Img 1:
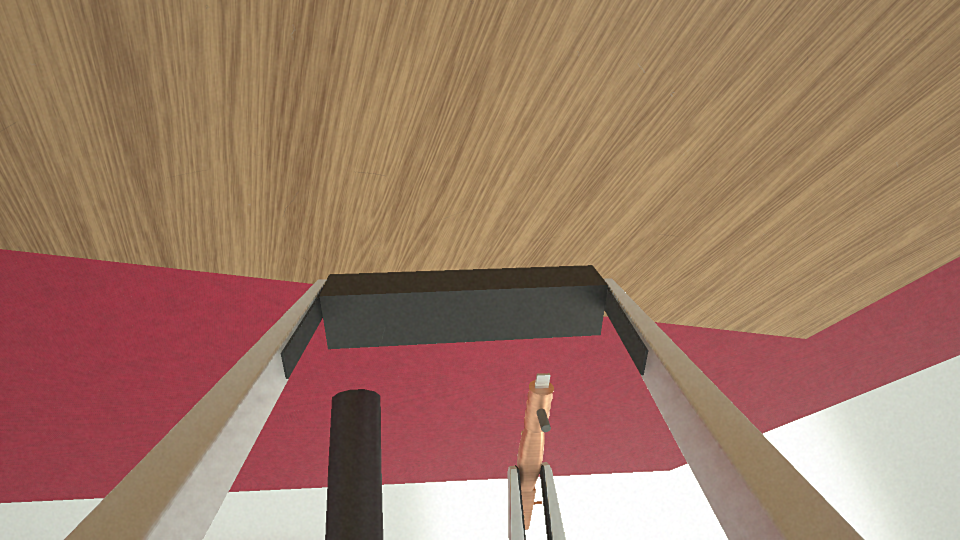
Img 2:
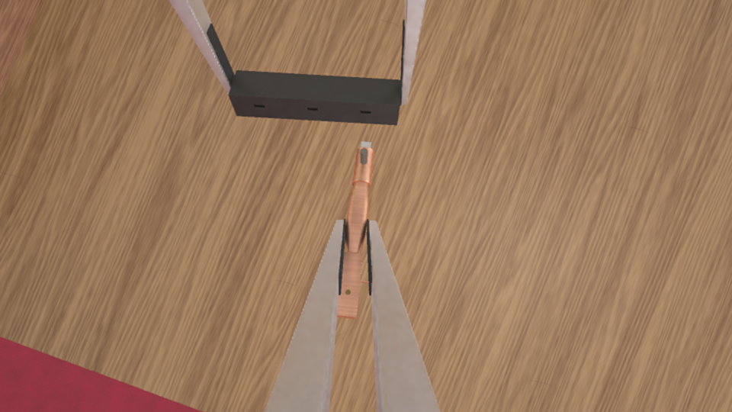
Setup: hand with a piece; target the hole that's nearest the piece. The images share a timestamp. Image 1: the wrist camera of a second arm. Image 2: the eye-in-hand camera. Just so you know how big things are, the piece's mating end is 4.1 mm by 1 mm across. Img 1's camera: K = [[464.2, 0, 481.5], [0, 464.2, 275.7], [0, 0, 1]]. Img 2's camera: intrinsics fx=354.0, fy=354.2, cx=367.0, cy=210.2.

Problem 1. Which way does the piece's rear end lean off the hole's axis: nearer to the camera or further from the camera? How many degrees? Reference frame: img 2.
2° further
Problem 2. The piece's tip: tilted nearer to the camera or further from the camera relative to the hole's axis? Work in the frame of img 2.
nearer
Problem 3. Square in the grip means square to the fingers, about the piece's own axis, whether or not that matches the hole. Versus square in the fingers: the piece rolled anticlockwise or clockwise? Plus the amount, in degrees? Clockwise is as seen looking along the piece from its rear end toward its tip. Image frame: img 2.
Hard to tell from this view: somewhere between 22° clockwise and 6° anticlockwise. A closer look or another angle would help.
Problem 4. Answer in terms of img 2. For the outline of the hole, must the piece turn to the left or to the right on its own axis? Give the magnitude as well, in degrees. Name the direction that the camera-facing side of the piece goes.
Unclear from this view: probably between 6° left and 22° right. I'd look again from closer, or from another side.
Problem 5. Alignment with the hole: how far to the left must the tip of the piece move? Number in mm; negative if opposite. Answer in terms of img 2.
+1.2
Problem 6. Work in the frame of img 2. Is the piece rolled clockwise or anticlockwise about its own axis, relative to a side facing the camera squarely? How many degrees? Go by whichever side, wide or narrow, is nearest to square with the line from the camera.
Can't tell exactly from this view: somewhere between 16° clockwise and 20° anticlockwise. A closer look or another angle would help.
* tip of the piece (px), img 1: [543, 374]
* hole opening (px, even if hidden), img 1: [544, 327]
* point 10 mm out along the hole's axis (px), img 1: [541, 356]
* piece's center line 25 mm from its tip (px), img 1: [533, 433]
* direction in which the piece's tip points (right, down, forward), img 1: [0.07, -0.88, -0.46]
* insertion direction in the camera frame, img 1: [0.01, -0.90, -0.44]
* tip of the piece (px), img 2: [366, 142]
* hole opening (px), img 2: [365, 112]
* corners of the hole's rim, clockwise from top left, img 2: [360, 110], [370, 111], [370, 113], [360, 113]
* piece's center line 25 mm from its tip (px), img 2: [360, 193]
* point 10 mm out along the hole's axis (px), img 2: [364, 129]
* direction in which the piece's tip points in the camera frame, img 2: [0.10, -0.88, 0.46]
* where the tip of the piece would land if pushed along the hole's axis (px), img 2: [368, 112]
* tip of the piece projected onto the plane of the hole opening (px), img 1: [547, 326]
